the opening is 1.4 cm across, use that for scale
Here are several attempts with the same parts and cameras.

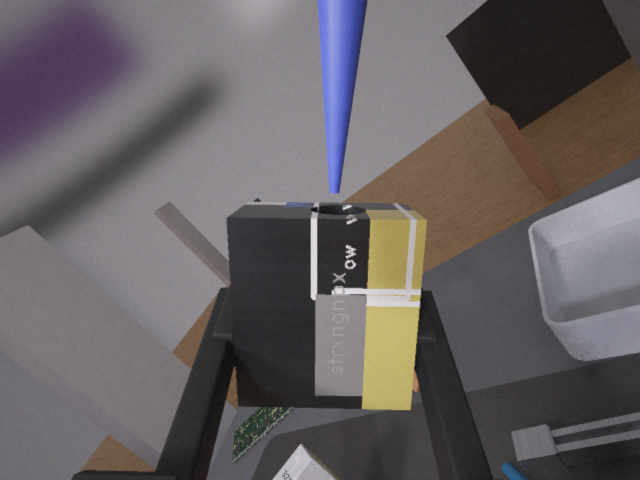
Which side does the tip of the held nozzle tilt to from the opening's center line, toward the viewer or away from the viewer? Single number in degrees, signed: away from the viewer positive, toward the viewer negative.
4

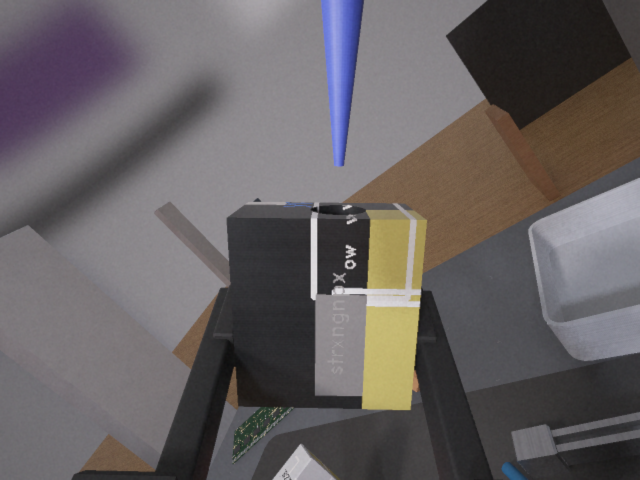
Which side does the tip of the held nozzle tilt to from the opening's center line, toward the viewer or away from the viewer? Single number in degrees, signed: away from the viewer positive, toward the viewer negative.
0

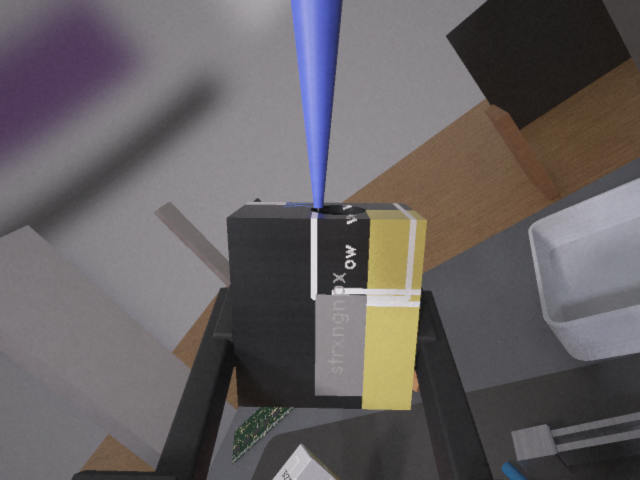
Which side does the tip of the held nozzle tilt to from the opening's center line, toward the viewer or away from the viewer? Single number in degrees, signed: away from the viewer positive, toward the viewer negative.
0

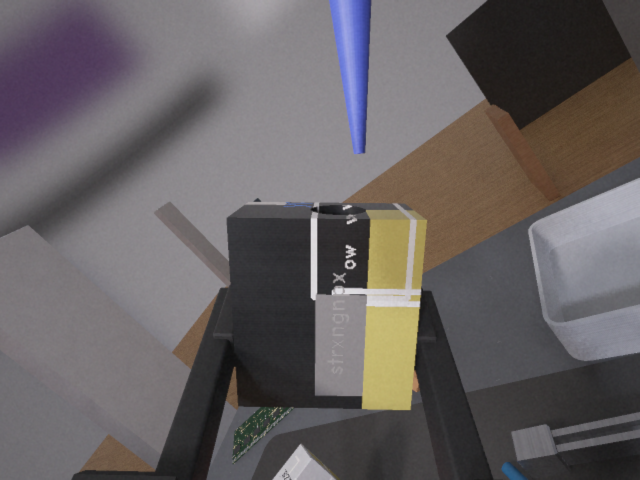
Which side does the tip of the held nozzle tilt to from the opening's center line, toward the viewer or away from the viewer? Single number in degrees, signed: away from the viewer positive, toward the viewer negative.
-3

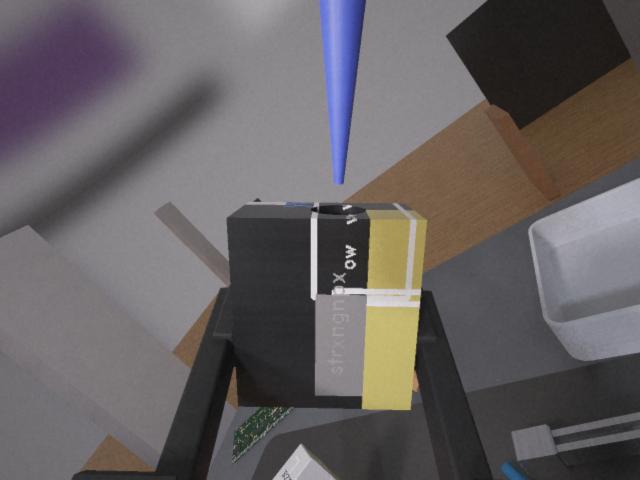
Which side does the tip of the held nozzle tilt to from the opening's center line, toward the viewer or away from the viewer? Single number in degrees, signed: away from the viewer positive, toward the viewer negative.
2

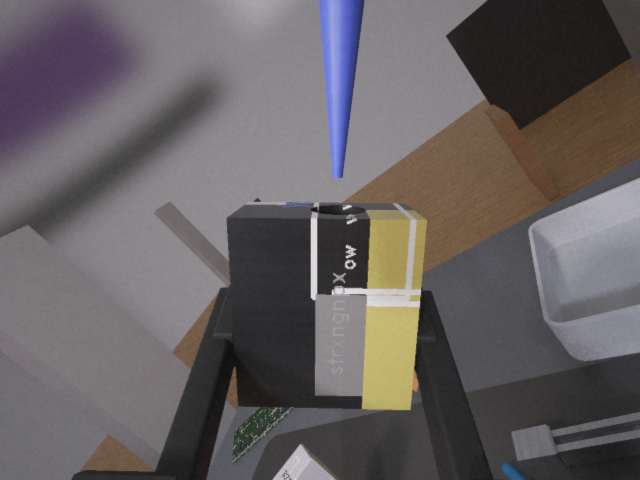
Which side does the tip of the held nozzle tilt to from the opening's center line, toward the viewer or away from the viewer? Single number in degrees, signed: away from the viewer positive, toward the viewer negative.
0

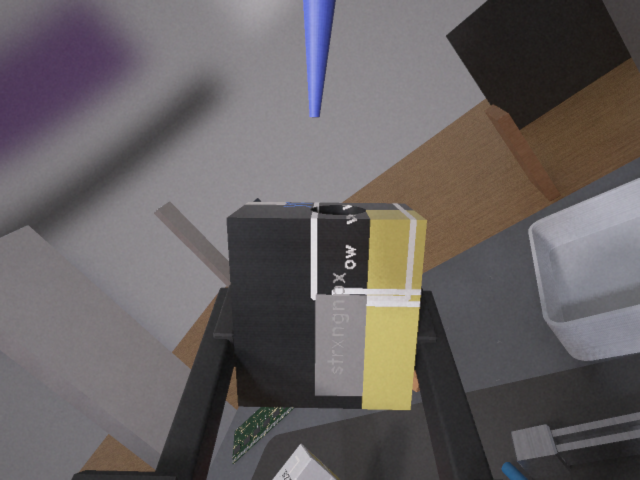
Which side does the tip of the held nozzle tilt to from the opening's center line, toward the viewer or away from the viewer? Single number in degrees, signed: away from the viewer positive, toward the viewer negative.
1

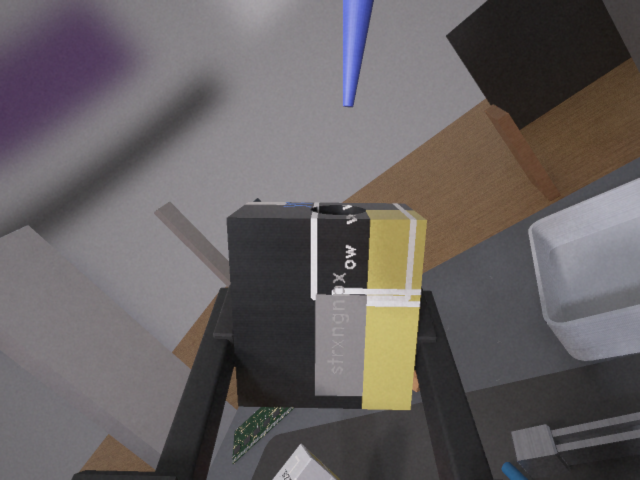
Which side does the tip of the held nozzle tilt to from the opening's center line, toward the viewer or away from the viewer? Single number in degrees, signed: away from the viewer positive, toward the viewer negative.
-3
